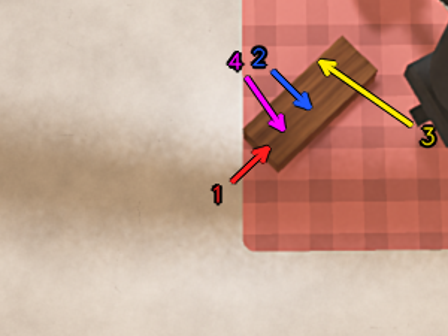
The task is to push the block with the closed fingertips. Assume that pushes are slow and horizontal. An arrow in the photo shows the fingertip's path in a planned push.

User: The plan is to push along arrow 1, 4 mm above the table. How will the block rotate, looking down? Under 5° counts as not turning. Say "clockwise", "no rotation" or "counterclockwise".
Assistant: no rotation
